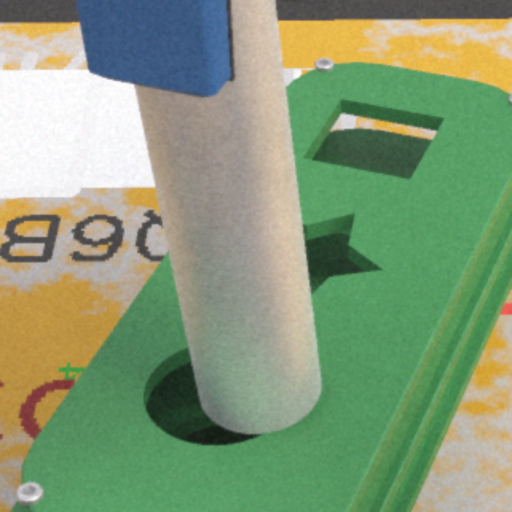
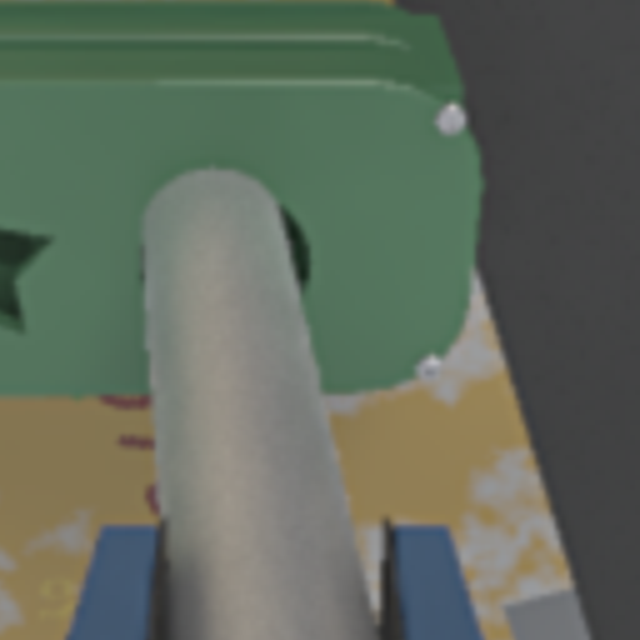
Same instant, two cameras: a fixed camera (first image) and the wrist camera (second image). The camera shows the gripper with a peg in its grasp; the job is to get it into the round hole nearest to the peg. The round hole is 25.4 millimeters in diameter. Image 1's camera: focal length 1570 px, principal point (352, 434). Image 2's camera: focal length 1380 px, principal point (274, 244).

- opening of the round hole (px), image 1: (220, 391)
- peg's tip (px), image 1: (260, 387)
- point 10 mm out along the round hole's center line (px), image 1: (215, 346)
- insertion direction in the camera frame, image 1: [0.02, 0.71, 0.70]
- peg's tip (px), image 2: (211, 230)
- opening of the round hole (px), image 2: (225, 264)
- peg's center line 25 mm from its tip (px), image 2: (226, 330)
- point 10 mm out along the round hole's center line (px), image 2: (225, 301)
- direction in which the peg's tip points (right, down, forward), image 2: [-0.12, -0.52, 0.84]
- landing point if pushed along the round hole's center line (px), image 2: (211, 226)
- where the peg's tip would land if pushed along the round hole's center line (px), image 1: (260, 392)

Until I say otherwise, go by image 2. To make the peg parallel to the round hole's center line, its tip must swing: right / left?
right

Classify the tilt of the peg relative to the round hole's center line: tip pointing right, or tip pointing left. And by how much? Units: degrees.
5° left

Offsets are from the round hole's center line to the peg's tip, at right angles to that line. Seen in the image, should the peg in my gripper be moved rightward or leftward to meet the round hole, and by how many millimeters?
Rightward, 2.0 mm

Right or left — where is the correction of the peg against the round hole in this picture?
Right

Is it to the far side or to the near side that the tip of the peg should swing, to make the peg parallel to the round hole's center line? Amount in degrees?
1° to the far side

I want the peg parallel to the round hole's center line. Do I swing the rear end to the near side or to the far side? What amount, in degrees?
1° to the near side

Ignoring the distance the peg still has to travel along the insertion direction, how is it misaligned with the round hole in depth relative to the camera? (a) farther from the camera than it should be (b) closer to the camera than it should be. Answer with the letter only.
b

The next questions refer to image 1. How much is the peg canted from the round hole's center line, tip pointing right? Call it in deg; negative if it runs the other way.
3

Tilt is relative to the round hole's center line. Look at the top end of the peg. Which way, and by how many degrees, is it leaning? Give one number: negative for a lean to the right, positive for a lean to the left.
+3°
